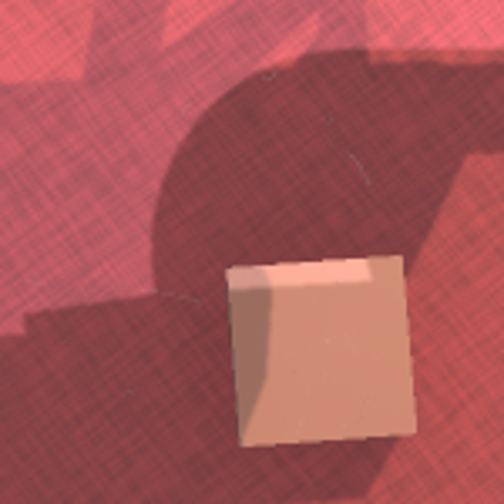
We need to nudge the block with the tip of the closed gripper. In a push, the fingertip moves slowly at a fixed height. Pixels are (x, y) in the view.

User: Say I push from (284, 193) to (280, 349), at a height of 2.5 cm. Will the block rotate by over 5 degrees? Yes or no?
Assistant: Yes
